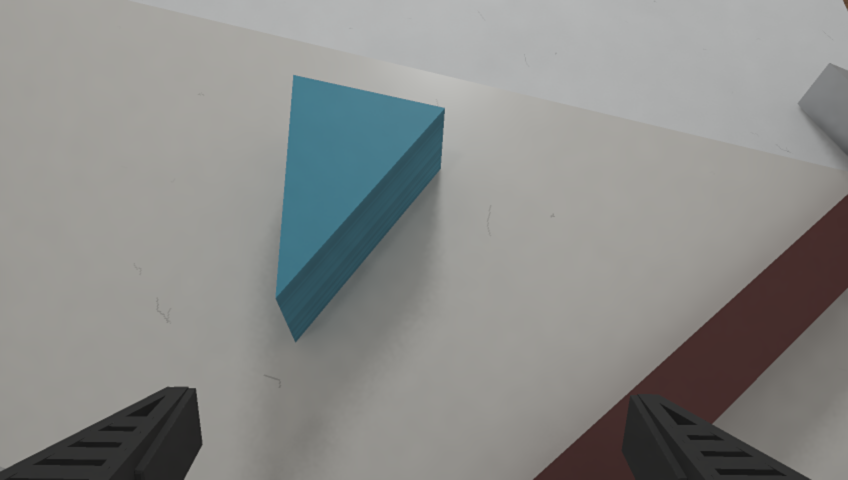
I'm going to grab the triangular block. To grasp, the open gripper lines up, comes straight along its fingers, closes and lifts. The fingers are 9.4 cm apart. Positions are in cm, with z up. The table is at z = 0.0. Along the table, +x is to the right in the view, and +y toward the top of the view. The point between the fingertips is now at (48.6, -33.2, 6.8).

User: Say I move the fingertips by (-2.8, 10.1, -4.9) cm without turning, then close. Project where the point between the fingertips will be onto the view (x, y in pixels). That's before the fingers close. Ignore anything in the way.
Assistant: (341, 180)

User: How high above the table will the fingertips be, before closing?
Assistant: 1.9 cm

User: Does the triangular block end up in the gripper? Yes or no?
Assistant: Yes

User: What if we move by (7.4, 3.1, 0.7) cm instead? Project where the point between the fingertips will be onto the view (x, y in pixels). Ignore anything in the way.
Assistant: (721, 280)

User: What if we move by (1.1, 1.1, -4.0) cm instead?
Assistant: (450, 416)

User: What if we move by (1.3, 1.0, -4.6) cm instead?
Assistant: (457, 423)

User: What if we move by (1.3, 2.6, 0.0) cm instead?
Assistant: (468, 312)
